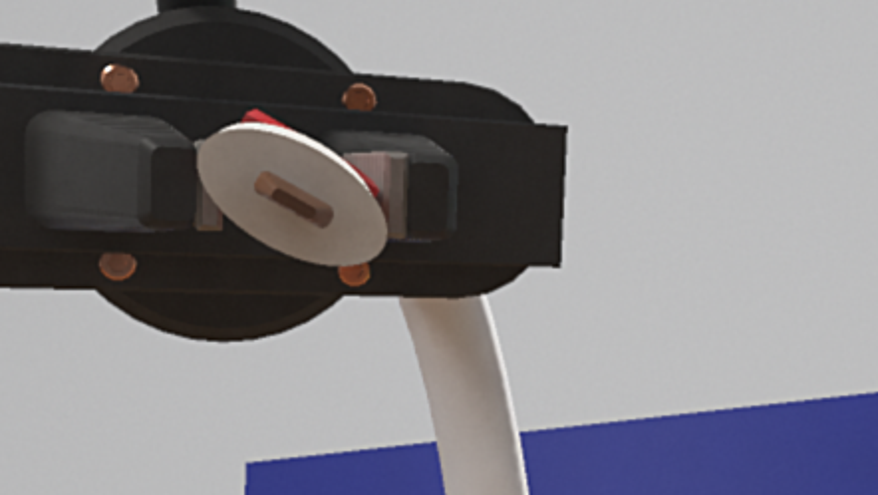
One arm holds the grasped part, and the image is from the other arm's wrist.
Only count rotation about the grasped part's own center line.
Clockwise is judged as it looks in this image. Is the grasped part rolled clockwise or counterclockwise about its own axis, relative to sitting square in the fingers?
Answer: clockwise
